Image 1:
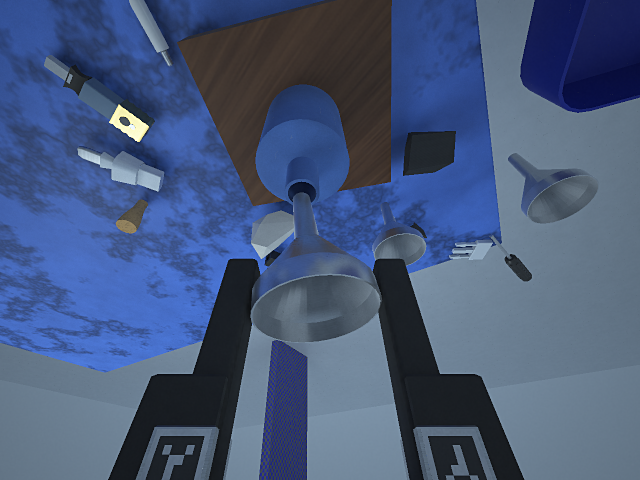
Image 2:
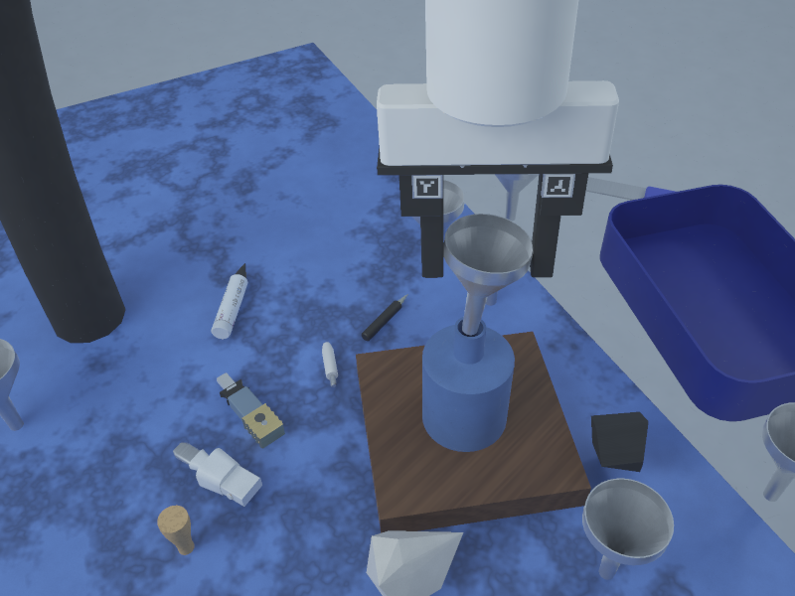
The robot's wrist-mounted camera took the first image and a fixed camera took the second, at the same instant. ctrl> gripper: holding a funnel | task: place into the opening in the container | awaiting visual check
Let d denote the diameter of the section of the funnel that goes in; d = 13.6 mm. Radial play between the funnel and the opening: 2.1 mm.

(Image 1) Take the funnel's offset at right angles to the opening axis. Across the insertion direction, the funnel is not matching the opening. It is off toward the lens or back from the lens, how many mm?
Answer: Back from the lens, 3 mm.
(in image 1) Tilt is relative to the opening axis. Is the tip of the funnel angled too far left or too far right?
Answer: Too far left
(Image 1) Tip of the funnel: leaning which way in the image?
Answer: Left
